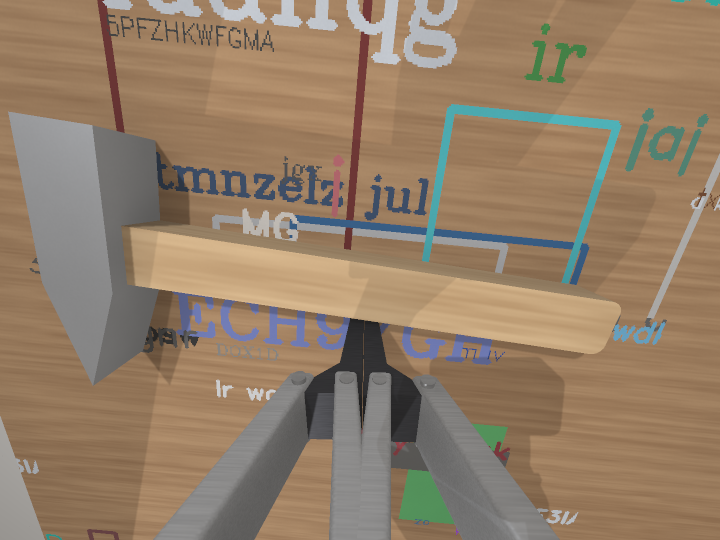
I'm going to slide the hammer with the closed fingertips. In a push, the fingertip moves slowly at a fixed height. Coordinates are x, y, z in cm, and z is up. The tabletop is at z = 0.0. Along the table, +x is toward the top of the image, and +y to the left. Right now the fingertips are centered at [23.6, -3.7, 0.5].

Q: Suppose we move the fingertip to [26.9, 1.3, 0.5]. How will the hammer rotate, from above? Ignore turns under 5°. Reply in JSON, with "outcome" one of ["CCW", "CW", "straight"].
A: {"outcome": "CCW"}
